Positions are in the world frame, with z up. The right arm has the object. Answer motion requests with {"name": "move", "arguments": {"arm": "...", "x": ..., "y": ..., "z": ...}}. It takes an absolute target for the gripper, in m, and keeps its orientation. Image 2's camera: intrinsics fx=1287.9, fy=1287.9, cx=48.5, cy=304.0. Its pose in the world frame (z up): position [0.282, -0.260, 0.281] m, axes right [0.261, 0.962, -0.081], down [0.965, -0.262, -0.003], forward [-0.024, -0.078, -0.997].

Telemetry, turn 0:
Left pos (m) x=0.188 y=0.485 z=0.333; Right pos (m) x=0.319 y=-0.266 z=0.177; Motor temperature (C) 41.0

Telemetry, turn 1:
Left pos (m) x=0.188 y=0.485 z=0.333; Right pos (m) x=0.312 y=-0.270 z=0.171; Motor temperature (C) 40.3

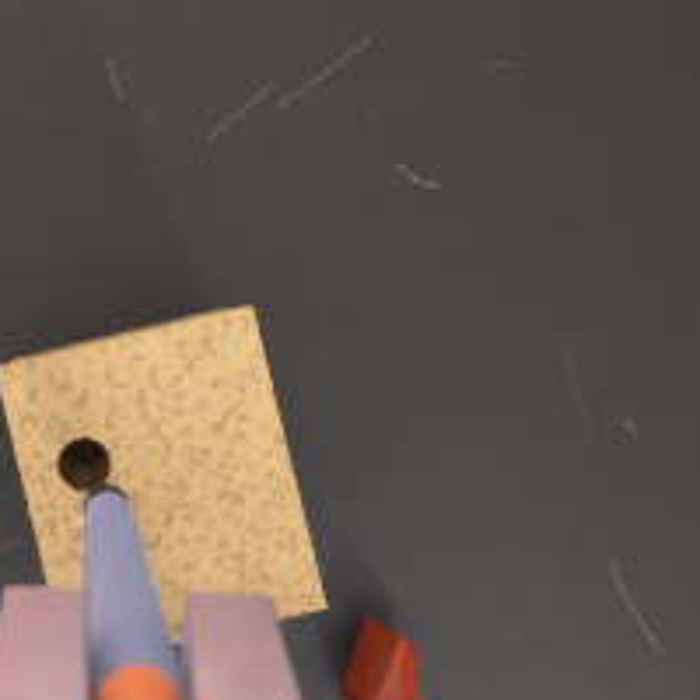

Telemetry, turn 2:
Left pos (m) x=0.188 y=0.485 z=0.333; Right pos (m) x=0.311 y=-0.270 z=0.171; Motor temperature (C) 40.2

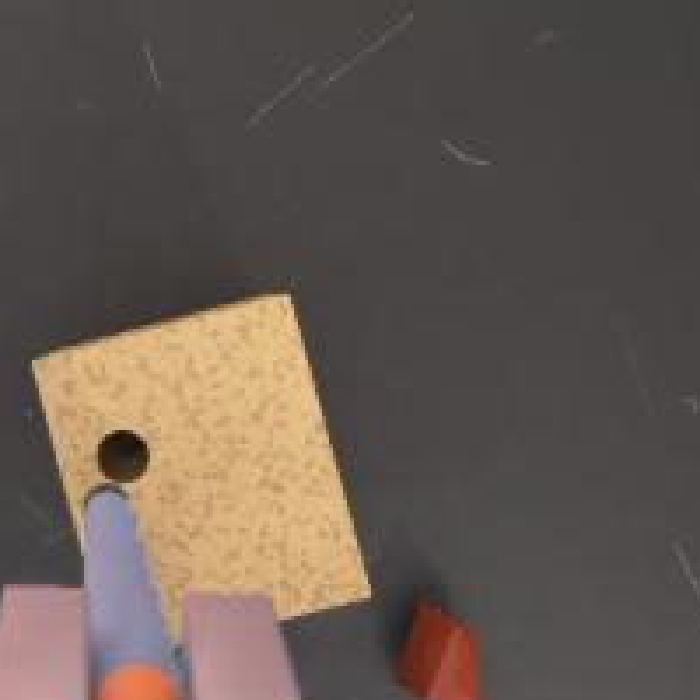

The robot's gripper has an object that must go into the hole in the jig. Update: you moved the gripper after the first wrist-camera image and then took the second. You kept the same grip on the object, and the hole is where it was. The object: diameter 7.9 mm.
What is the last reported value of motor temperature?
40.2 C
